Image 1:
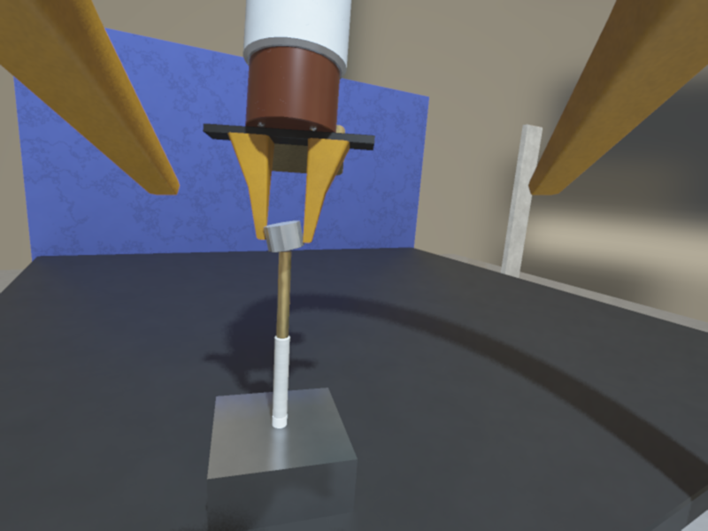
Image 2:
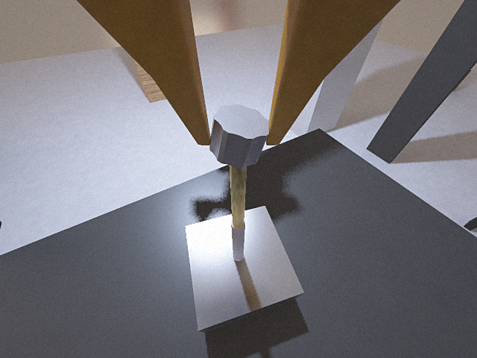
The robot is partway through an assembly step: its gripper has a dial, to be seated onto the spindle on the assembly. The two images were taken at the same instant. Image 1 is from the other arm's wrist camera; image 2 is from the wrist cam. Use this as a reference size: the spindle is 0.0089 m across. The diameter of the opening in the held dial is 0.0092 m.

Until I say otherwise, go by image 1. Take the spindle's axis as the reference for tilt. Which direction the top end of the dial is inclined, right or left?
It is inclined to the left.
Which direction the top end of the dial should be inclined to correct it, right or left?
It should be inclined to the right.
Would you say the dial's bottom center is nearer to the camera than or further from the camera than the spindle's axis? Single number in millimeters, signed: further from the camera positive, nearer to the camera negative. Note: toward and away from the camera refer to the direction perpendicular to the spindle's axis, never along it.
-4.1
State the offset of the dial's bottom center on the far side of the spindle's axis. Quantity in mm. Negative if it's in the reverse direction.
-4.1
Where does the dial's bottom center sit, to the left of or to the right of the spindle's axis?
right
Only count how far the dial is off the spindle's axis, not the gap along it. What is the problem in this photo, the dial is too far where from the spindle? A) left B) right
B
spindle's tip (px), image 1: [285, 251]
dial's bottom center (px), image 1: [286, 248]
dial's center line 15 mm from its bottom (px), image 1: [282, 227]
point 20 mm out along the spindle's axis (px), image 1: [286, 223]
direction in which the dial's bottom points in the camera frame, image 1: [0.15, 0.97, 0.21]
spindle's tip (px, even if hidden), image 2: [238, 159]
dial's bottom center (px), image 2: [234, 150]
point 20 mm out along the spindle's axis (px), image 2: [237, 124]
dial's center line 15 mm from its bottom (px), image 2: [241, 124]
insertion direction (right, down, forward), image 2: [0.00, 0.65, 0.76]
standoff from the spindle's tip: 2.9 mm
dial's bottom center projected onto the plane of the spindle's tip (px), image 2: [234, 154]
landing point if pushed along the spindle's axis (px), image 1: [286, 252]
